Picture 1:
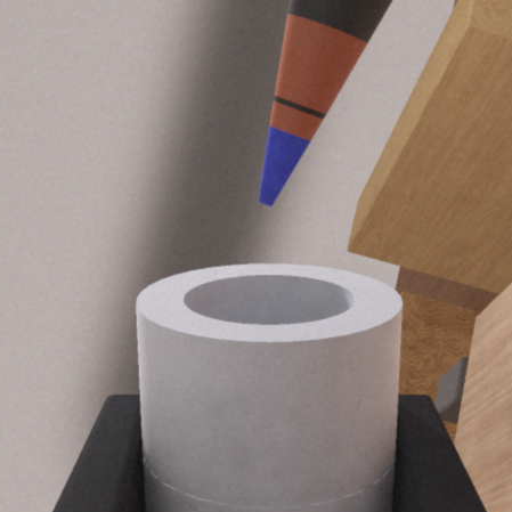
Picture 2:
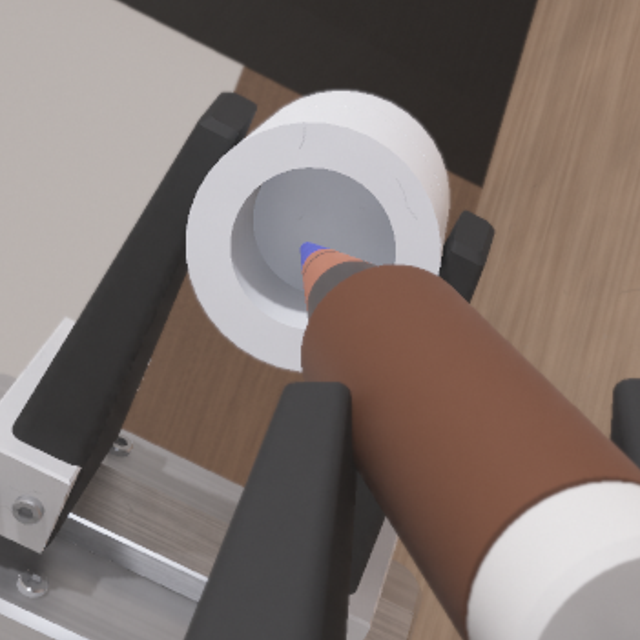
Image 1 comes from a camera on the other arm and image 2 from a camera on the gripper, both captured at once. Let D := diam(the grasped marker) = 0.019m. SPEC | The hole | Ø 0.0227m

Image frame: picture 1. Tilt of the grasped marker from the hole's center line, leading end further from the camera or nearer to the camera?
nearer
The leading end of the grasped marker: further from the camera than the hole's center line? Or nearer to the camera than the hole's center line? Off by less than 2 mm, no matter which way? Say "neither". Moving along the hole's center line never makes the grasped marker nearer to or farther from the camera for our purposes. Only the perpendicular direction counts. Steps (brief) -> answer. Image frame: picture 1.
Picture 1: leading end at (265, 203), hole at (269, 297)
Picture 2: leading end at (307, 249), hole at (313, 249)
Let g be the gap along the axis, d the offset away from picture 1's camera, and s the offset to the right in picture 1
s ≈ -0.5 mm
In picture 1 it looks 12.3 mm out along the axis: 0.96 g + 0.29 d = 12.3
In picture 2 it looks 0.3 mm out along the axis: 0.23 g - 0.97 d - 0.06 s = 0.3
Solving: g = 12.0 mm, d = 2.6 mm
Answer: further
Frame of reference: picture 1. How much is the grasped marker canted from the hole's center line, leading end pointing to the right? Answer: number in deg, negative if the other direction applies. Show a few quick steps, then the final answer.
Leading end at (265, 203)
20 mm back along its center line: (318, 54)
If it were straight, that would be at (265, 44)
The difference has a component of 53.9 px to the right
At about 8.0 px/mm, that's 53.9 / 8.0 = 6.7 mm
Its tail end leans asin(6.7 / 20) = 20° that way, so its leading end points to the left
Answer: -20
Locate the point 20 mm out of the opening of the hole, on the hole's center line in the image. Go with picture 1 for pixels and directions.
(269, 145)
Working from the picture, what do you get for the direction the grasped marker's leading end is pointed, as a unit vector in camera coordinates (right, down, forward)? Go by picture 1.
[-0.34, 0.91, 0.24]
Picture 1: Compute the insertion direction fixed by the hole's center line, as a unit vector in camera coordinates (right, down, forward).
[0.00, 0.95, 0.32]
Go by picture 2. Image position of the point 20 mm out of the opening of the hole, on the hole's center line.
(294, 281)
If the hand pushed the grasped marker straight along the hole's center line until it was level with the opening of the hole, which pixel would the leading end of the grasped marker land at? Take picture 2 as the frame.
(317, 231)
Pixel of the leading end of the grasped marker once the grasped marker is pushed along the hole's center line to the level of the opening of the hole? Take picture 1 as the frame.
(265, 292)
